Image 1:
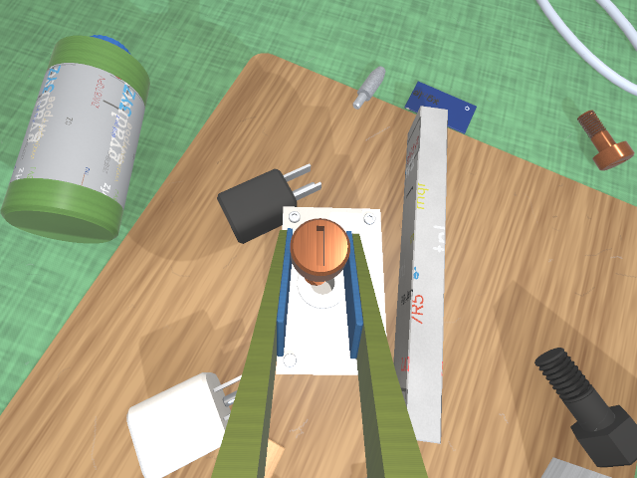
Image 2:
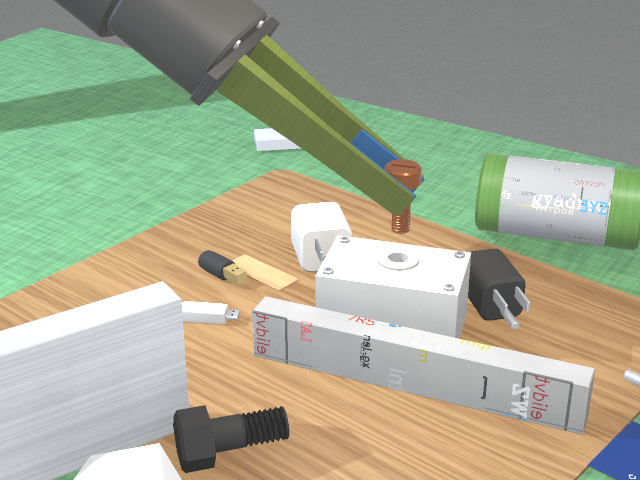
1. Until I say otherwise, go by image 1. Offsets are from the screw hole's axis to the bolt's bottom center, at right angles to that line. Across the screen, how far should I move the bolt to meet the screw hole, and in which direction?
3.6 mm to the right
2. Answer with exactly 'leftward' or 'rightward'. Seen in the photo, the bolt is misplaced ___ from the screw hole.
leftward
